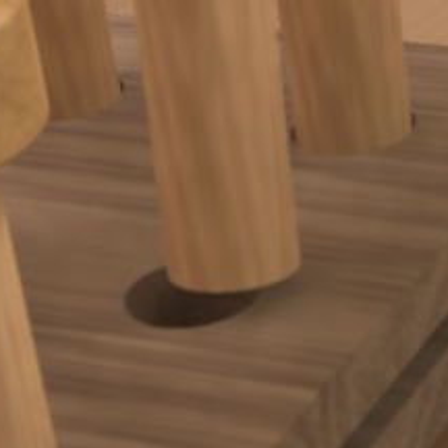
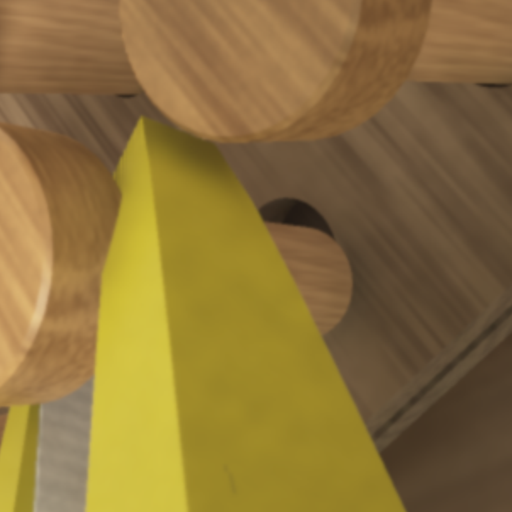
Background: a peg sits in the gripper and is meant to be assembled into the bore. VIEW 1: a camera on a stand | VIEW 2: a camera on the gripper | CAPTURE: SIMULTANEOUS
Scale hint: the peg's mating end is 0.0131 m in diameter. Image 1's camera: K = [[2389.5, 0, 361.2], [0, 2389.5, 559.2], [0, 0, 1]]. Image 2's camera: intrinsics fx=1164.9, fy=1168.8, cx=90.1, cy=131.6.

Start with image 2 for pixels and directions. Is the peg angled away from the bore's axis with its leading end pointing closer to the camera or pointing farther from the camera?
Farther

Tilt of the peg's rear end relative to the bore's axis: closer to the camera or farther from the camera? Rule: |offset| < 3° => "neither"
Closer

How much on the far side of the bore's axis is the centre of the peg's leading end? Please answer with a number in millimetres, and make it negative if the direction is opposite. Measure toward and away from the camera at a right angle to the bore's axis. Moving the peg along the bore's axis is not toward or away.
-3.3

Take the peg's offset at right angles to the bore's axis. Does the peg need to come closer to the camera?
No.

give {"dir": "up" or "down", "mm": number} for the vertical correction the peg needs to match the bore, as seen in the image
{"dir": "up", "mm": 3.6}

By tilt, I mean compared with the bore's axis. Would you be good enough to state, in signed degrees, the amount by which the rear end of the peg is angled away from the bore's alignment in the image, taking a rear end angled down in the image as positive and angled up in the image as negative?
-7°
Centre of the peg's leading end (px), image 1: (234, 268)
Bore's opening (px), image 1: (192, 292)
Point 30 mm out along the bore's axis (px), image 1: (144, 13)
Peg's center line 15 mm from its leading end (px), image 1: (216, 121)
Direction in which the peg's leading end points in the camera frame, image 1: [0.09, 0.89, 0.45]
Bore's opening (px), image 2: (288, 254)
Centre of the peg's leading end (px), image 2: (302, 282)
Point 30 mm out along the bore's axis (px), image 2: (124, 280)
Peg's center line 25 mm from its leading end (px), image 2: (180, 275)
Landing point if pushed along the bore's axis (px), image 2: (316, 280)
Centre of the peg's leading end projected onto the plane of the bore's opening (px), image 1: (238, 295)

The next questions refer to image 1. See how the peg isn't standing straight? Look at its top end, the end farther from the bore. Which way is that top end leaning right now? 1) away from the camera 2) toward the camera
1

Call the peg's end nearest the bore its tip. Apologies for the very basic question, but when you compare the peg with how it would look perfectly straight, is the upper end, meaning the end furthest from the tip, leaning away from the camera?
Yes
